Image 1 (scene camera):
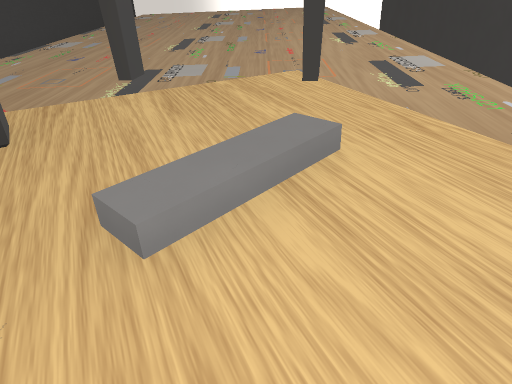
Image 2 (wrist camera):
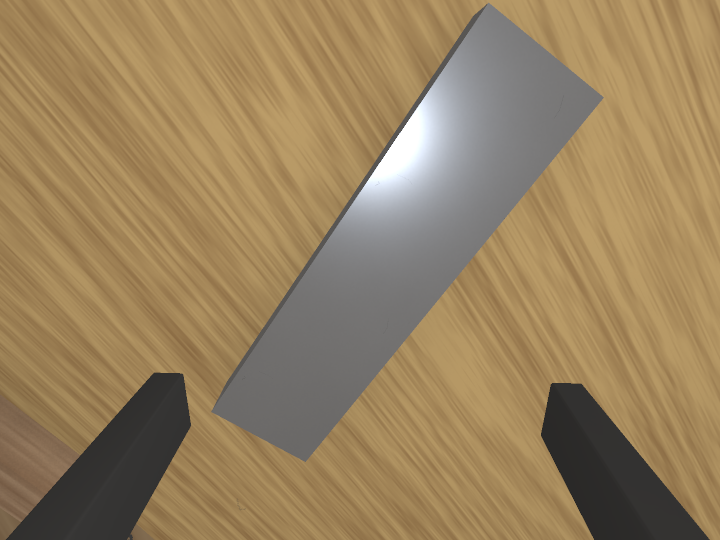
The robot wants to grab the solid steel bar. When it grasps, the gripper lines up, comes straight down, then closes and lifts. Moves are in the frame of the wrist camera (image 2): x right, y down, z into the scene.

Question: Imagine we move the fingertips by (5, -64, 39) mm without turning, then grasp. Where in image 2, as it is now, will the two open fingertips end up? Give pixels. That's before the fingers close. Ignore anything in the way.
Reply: (249, 174) and (511, 179)

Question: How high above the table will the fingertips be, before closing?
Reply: 8 mm

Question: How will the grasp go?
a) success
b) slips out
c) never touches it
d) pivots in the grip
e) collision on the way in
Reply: e
